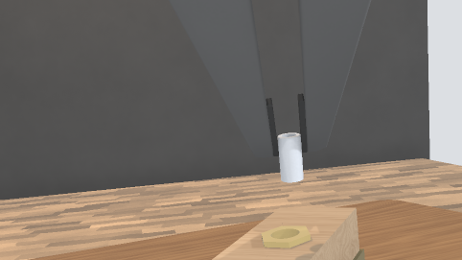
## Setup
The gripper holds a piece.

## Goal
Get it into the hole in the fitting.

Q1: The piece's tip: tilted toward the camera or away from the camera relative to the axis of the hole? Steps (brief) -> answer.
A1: Tip at (292, 179)
10 mm back along its center line: (290, 153)
If it were straight, that would be at (289, 152)
The difference has a component of 0.4 px toward the camera
At about 0.47 px/mm, that's 0.4 / 0.47 = 0.9 mm
Its tail end leans asin(0.9 / 10) = 5° that way, so its tip points away from the camera
=> Away
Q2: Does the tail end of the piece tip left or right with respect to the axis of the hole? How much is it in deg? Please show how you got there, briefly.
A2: Tip at (292, 179)
10 mm back along its center line: (290, 153)
If it were straight, that would be at (289, 152)
The difference has a component of 1.2 px right
At about 2.71 px/mm, that's 1.2 / 2.71 = 0.4 mm
Its tail end leans asin(0.4 / 10) = 2° that way, so its tip points left
=> Right, 2 deg
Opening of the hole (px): (285, 233)
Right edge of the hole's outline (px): (299, 231)
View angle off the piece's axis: 73 deg
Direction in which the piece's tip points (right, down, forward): [0.09, 0.92, 0.38]
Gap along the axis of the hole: 21.3 mm
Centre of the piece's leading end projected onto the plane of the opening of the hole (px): (298, 232)
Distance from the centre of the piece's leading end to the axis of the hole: 5.3 mm
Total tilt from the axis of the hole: 5 deg
